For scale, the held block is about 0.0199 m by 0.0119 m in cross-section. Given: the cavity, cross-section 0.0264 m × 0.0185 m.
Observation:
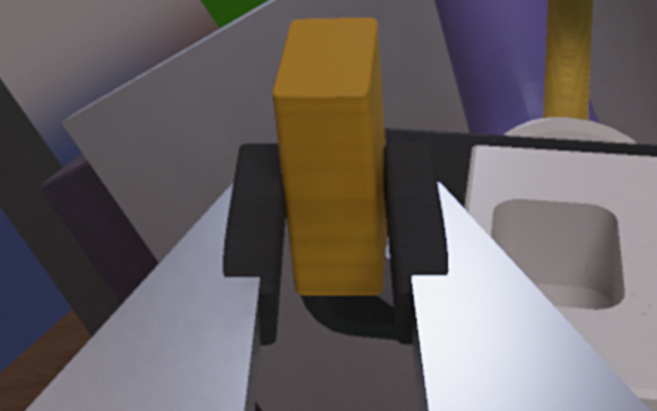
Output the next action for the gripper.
Tilt the held block's back end 2.3 degrees right and 6.0 degrees to the far side, pivoting on its tip. Roll it 4.5 degrees clockwise, as seen from its back end. Shift the held block 29.7 mm right and 5.3 mm to the far side. Then guide it straight in.

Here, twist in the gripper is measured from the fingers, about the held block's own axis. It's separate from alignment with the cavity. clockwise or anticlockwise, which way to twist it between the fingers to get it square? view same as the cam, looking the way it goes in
anticlockwise

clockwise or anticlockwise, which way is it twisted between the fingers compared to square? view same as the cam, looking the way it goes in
clockwise

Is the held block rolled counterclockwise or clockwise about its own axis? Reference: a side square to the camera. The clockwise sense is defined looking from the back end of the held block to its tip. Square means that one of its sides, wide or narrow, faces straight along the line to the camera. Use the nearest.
clockwise
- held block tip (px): [344, 247]
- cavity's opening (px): [555, 249]
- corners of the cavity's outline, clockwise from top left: [494, 196], [616, 205], [627, 312], [485, 300]
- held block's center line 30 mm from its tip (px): [328, 62]
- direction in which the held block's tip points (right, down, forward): [0.07, 0.90, 0.43]
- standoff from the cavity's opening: 2.6 mm
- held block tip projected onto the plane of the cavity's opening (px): [344, 262]
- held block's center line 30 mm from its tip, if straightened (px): [339, 51]
